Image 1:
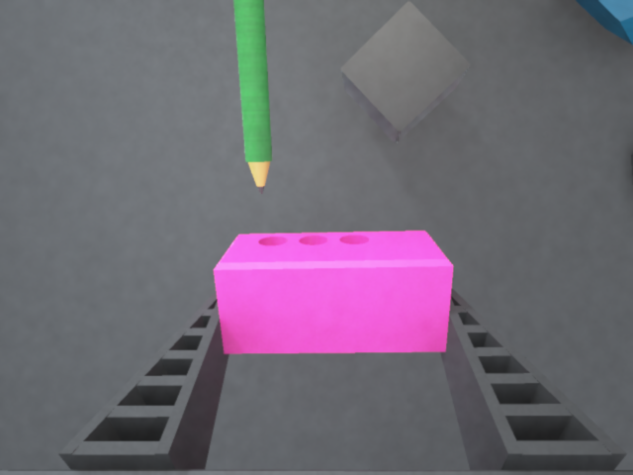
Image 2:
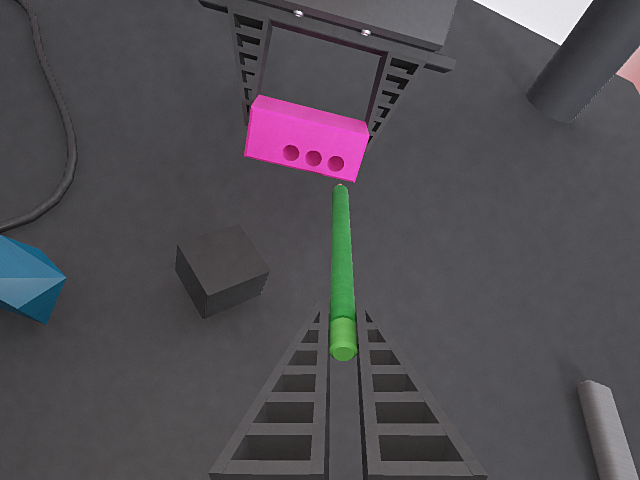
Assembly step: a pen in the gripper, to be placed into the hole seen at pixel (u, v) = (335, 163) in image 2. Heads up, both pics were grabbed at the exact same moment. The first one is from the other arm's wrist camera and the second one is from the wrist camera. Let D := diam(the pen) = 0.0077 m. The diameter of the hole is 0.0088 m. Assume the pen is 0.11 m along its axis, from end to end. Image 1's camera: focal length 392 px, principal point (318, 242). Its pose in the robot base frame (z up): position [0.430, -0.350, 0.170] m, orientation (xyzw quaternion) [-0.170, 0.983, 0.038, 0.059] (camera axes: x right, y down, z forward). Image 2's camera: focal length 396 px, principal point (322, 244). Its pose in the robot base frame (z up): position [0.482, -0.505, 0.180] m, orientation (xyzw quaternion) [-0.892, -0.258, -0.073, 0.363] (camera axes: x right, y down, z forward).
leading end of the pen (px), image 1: (261, 193)
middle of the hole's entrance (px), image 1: (273, 240)
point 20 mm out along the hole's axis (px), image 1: (268, 172)
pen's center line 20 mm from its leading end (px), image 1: (256, 123)
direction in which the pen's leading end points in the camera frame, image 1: [0.02, 0.95, 0.32]
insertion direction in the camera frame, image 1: [0.03, 0.94, 0.33]
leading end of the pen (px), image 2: (339, 183)
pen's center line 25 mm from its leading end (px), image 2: (340, 207)
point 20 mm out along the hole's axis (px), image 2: (336, 179)
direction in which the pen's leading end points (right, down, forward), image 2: [0.03, -0.55, 0.84]
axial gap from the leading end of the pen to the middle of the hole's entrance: 13 mm
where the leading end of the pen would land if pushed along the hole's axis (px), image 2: (339, 173)
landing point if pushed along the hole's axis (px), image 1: (264, 236)

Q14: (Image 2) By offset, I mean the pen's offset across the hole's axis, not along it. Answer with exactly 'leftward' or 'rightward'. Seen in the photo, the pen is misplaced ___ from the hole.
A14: rightward

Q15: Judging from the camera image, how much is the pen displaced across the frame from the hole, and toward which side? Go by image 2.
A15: 2 mm toward the right

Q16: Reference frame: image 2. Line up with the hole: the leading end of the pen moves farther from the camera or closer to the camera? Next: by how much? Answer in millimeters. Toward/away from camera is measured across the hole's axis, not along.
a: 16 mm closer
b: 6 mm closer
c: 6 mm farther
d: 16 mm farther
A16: b

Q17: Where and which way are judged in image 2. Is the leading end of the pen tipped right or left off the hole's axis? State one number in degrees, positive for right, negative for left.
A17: +1

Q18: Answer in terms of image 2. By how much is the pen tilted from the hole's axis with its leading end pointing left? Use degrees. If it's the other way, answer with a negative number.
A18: -1

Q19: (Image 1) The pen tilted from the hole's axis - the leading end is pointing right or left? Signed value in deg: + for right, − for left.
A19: -1

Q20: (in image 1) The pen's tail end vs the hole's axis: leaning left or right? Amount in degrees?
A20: 1° right
